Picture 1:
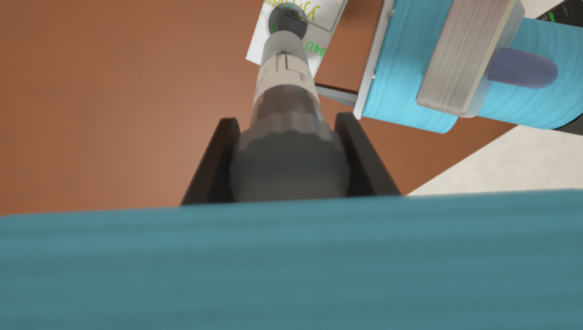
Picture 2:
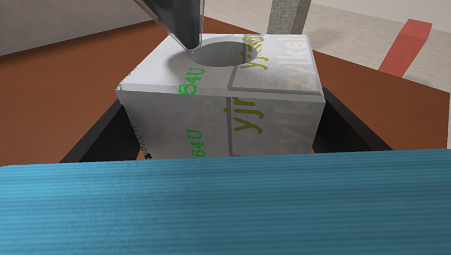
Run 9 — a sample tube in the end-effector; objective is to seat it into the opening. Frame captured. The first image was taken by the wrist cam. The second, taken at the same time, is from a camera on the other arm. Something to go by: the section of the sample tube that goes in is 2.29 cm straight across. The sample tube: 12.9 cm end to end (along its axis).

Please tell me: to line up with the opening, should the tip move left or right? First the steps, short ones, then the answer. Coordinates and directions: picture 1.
Tip at (283, 44), opening at (287, 24)
Gap along the axis ≈ 1.3 mm
Pushed straight in, it lands at (283, 44)
Its miss has a component of 4.0 px left
Scale that way ≈ 1.68 px/mm
Offset = 4.0 / 1.68 = 2.4 mm
So: right
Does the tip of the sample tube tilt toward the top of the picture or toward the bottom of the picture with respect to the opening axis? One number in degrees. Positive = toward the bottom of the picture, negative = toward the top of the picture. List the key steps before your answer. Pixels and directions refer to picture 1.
Tip at (283, 44)
50 mm back along its center line: (284, 71)
If it were straight, that would be at (272, 46)
The difference has a component of 25.3 px toward the bottom of the picture
At about 2.39 px/mm, that's 25.3 / 2.39 = 10.6 mm
Its rear end leans asin(10.6 / 50) = 12° that way, so its tip points toward the top of the picture
So: -12
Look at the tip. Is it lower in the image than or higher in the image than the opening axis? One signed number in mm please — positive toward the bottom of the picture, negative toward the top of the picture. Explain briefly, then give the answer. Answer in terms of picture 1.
Tip at (283, 44), opening at (287, 24)
Gap along the axis ≈ 1.3 mm
Pushed straight in, it lands at (283, 44)
Its miss has a component of 19.4 px toward the bottom of the picture
Scale that way ≈ 1.86 px/mm
Offset = 19.4 / 1.86 = 10.4 mm
So: 10.4
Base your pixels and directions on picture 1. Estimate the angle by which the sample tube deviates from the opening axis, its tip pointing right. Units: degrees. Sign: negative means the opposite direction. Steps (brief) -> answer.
Tip at (283, 44)
50 mm back along its center line: (284, 71)
If it were straight, that would be at (272, 46)
The difference has a component of 11.6 px right
At about 2.22 px/mm, that's 11.6 / 2.22 = 5.2 mm
Its rear end leans asin(5.2 / 50) = 6° that way, so its tip points left
So: -6
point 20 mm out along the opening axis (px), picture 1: (284, 23)
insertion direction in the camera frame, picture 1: [0.08, -0.42, 0.91]
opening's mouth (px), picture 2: (224, 49)
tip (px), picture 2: (193, 47)
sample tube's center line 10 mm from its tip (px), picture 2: (182, 19)
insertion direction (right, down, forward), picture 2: [0.06, 0.74, 0.67]
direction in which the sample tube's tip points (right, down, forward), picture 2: [0.24, 0.62, 0.75]
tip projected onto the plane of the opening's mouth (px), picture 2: (194, 50)
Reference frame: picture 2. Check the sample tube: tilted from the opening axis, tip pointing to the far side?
yes
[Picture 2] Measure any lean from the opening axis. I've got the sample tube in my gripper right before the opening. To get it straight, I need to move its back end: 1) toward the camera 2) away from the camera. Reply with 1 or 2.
2
